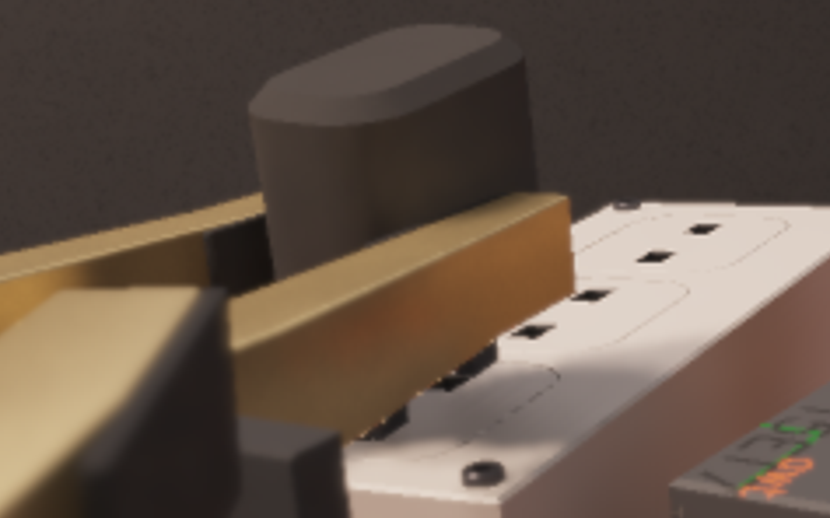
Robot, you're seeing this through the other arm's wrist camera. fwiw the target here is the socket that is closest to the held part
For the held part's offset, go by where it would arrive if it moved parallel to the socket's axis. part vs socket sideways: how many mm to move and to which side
3.4 mm, left
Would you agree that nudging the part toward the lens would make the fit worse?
Yes
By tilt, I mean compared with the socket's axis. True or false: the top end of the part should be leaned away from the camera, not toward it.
True
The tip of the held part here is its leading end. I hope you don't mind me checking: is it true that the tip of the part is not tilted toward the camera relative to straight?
Yes
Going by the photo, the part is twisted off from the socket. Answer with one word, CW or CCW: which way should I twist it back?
CCW
